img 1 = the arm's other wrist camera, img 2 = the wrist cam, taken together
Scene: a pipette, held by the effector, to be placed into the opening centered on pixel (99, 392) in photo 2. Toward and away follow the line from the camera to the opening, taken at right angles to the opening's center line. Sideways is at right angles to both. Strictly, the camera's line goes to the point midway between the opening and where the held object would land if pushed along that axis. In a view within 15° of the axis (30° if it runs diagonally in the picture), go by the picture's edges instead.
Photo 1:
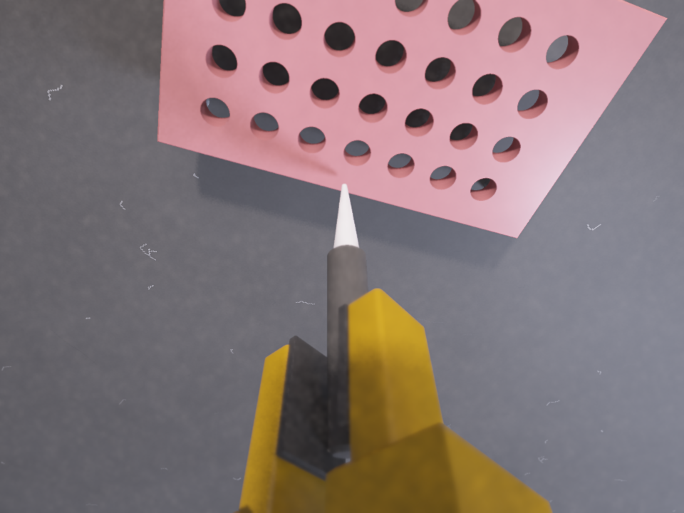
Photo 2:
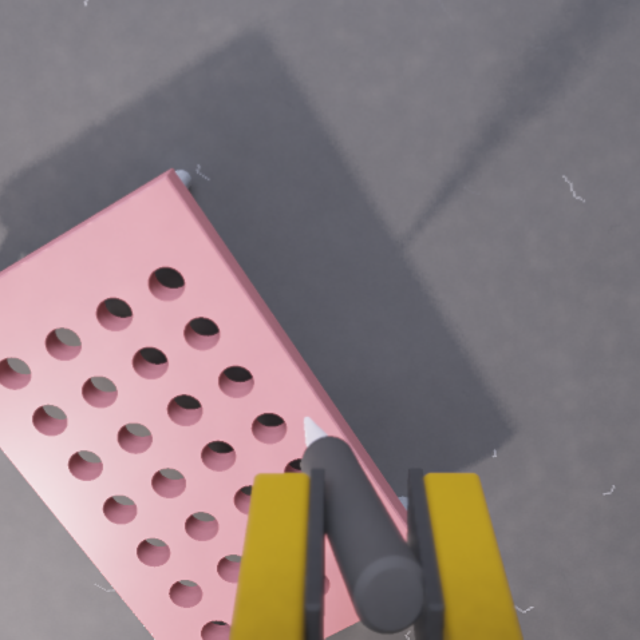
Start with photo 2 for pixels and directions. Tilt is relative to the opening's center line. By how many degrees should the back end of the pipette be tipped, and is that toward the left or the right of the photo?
6°, toward the left.

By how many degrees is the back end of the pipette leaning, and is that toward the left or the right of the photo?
6°, toward the right.

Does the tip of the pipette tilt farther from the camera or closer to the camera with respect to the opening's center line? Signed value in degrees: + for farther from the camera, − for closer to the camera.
17

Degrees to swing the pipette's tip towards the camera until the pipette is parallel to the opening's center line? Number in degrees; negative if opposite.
17

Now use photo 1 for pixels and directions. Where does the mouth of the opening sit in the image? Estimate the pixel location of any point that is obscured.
(487, 89)

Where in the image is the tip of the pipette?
(344, 185)

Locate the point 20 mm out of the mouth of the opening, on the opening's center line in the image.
(511, 118)

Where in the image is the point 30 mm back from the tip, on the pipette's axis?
(347, 275)

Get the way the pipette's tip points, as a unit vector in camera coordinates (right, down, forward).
[-0.02, -0.83, 0.56]

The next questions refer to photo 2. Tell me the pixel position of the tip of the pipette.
(307, 419)

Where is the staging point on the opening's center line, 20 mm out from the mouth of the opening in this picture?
(69, 447)

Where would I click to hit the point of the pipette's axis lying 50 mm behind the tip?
(357, 525)

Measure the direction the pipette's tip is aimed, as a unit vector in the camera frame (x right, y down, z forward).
[-0.19, 0.00, 0.98]

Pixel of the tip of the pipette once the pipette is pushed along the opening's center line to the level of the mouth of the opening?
(307, 412)

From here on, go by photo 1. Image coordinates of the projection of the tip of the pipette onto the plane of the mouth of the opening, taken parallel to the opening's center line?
(344, 180)
